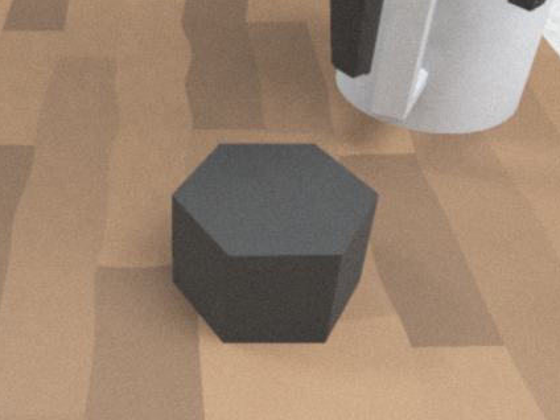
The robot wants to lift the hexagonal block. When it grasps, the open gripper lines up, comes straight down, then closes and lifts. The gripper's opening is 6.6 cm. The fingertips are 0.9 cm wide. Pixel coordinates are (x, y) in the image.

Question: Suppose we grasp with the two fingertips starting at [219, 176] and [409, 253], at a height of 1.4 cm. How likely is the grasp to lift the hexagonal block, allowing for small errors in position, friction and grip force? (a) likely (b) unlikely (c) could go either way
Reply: b
